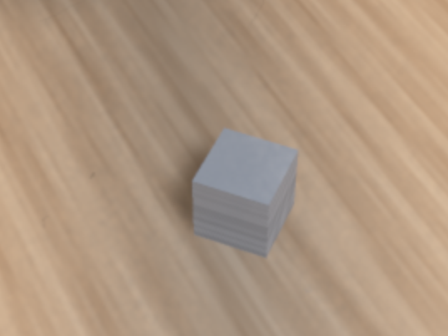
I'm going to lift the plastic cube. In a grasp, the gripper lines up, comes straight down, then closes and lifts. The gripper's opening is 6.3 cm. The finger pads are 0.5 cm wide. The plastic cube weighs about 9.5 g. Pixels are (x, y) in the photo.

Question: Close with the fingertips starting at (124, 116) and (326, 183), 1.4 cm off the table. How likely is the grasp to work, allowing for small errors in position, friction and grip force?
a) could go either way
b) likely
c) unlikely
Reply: a
